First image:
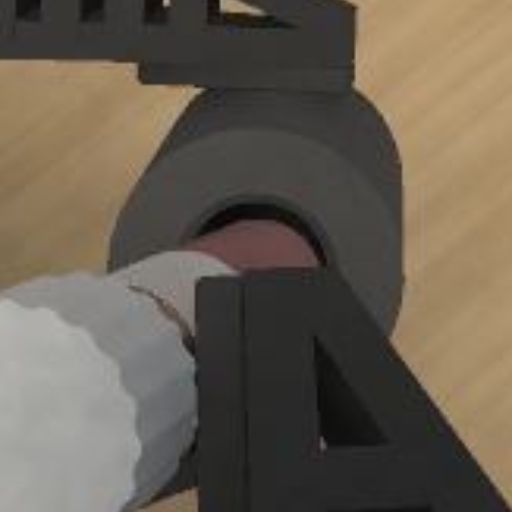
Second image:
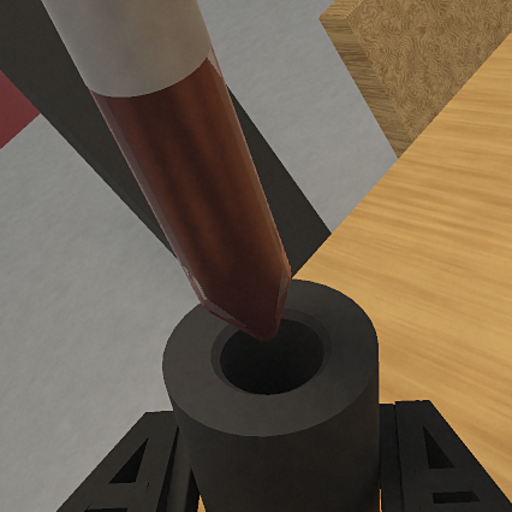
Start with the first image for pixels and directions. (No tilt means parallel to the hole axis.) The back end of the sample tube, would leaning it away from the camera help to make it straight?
Yes

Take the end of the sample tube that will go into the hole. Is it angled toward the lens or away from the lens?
Away from the lens

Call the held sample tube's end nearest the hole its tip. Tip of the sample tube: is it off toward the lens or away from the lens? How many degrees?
Away from the lens, 7°

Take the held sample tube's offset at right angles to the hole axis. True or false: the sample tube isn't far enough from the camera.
True

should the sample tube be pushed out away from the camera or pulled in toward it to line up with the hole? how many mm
pushed out away from the camera, 0.9 mm

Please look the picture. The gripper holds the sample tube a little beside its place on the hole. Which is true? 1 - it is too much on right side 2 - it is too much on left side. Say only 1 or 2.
1

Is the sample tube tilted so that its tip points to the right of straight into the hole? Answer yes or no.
yes

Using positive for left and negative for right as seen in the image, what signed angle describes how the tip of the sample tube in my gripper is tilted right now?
-8°
